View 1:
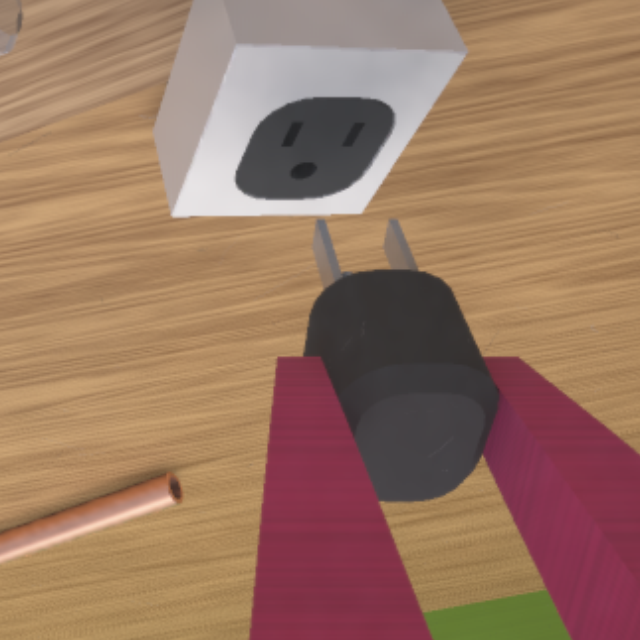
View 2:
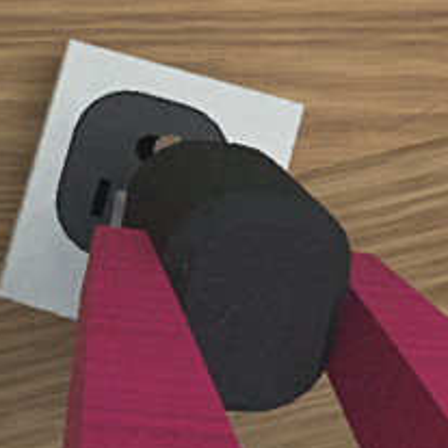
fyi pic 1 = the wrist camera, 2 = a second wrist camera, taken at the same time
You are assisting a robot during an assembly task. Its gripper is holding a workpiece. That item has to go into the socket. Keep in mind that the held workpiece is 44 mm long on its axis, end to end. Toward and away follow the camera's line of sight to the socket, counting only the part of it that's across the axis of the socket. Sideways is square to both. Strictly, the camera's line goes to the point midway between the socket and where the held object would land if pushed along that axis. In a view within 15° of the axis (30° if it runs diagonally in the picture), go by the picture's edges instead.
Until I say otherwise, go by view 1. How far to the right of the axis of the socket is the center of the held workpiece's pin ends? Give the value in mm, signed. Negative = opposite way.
0
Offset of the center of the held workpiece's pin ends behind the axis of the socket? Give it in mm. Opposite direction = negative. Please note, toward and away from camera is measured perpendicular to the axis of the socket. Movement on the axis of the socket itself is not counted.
0
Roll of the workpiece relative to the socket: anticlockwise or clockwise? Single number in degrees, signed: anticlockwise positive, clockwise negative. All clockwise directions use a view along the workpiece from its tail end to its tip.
9
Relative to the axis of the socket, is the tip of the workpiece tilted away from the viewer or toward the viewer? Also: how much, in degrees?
away, 21°
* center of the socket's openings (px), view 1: (313, 152)
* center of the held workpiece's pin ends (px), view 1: (349, 254)
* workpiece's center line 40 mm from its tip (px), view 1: (406, 427)
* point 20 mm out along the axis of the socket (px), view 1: (342, 235)
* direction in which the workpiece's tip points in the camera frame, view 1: [0.00, -0.58, 0.82]
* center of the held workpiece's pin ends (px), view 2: (161, 183)
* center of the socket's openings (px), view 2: (142, 180)
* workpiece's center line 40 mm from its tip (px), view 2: (244, 300)
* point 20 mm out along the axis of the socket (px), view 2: (158, 182)
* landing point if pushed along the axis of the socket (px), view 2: (142, 181)
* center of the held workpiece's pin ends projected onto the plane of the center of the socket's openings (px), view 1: (313, 151)
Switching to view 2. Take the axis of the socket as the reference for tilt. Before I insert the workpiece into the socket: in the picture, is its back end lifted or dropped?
Dropped
